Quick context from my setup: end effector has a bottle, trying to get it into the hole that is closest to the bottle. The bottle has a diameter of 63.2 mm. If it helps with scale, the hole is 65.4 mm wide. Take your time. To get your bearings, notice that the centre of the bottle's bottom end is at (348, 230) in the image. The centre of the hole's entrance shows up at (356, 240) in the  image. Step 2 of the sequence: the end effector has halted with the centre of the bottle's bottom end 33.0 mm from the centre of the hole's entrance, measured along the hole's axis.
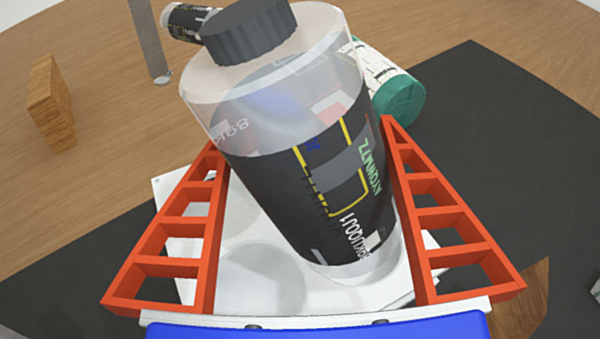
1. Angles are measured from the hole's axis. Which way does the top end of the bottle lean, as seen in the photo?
Left

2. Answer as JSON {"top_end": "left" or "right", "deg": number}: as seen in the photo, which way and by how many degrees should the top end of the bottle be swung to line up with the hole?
{"top_end": "right", "deg": 19}

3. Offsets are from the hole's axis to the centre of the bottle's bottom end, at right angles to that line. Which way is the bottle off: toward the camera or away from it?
Toward the camera, 13.0 mm.

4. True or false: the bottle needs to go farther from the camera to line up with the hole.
True
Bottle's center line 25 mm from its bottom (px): (336, 206)
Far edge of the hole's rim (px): (362, 202)
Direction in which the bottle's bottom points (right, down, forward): [0.35, 0.69, 0.64]
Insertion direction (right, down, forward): [0.03, 0.70, 0.71]
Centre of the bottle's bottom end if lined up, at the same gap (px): (361, 213)
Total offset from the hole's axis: 14.2 mm
